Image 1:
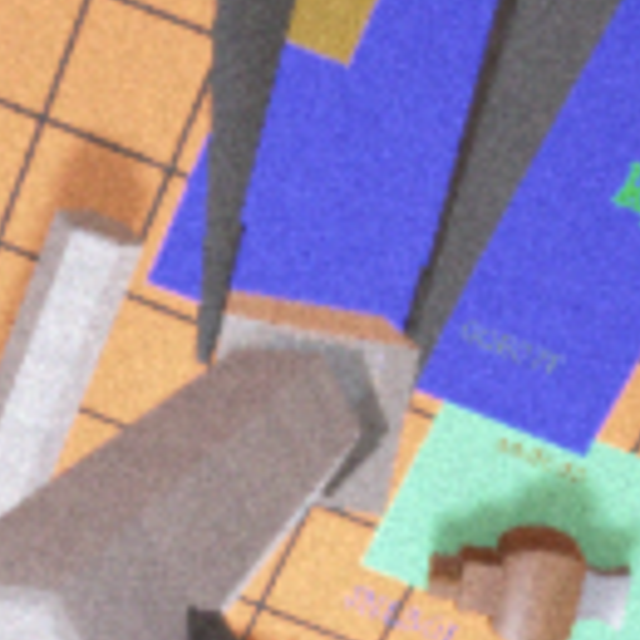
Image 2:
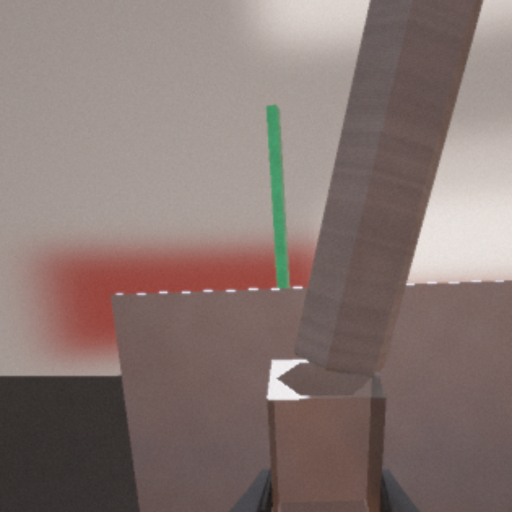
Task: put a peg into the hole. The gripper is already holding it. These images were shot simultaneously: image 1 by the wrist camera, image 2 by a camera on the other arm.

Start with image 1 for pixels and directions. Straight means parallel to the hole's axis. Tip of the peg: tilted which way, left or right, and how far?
14° to the right
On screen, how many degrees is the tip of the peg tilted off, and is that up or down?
6°, up
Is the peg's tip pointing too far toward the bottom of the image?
No
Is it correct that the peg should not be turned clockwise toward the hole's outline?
No
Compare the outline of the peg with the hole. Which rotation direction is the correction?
Clockwise
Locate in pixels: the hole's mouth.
x=304, y=416
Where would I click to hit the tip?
x=278, y=420
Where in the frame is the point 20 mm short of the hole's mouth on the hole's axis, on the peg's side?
x=308, y=433
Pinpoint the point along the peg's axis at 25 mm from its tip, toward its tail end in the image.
x=240, y=457
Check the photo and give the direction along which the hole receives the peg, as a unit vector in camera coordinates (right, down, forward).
[0.13, -0.14, 0.98]
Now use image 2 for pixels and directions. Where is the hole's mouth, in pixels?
x=324, y=377
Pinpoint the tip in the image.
x=339, y=363
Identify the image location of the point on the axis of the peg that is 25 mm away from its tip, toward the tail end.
x=358, y=283
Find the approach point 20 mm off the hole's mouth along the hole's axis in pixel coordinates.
x=324, y=315
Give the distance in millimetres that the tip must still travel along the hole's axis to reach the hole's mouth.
4.2 mm
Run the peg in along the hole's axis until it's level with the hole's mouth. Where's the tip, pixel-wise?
x=338, y=375
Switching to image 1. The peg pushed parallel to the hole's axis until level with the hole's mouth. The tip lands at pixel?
x=278, y=417
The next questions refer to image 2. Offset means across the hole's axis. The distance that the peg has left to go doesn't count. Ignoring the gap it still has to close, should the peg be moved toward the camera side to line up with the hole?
Yes
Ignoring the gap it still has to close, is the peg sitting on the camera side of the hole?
No
